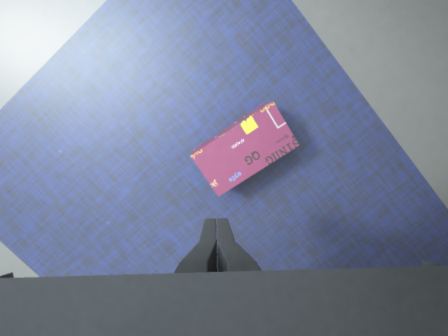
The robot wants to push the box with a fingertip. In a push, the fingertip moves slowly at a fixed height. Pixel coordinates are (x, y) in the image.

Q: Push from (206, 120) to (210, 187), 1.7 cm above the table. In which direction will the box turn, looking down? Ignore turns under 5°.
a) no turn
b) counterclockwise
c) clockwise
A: b
